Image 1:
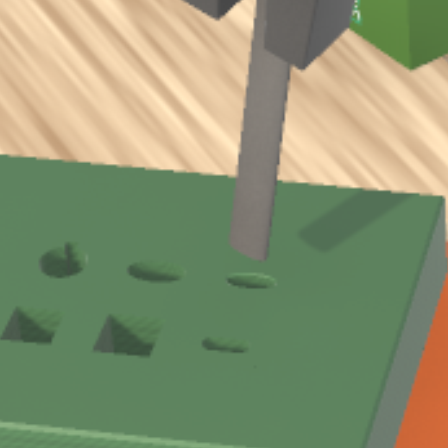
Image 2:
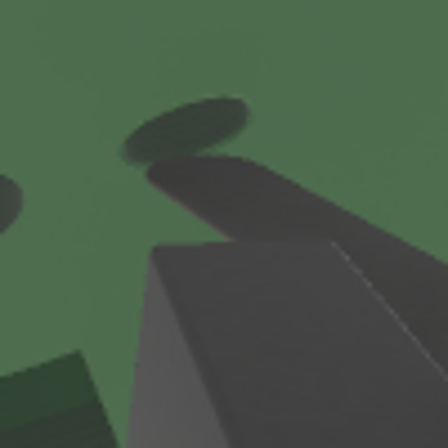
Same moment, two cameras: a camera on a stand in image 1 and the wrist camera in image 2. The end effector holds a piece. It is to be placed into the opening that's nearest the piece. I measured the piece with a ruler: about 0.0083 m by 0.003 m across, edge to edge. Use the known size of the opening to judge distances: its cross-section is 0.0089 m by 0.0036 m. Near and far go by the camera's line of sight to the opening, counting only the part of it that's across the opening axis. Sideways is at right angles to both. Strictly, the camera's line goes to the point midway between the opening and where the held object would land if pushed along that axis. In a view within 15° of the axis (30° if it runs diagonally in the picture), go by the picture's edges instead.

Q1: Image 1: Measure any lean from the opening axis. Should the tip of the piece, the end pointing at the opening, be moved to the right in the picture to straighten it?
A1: Yes
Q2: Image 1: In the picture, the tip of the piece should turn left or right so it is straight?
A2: right
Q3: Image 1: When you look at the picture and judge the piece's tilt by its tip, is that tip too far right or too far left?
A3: The tip is too far left.
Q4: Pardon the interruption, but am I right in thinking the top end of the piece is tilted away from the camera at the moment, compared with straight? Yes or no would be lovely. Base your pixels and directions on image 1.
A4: Yes
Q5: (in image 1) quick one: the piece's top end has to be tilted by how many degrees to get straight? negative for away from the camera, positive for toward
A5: +2°
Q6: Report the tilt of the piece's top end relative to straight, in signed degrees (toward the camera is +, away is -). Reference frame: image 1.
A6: -2°
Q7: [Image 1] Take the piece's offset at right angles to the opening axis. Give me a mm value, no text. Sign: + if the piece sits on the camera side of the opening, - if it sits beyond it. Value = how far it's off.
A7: 1
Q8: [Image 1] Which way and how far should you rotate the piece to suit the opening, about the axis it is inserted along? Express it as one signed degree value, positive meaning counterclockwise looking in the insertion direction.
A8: +24°
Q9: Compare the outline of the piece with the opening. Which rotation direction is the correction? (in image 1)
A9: Counterclockwise
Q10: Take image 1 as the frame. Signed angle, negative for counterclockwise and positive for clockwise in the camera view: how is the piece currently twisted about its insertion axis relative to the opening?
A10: 24°
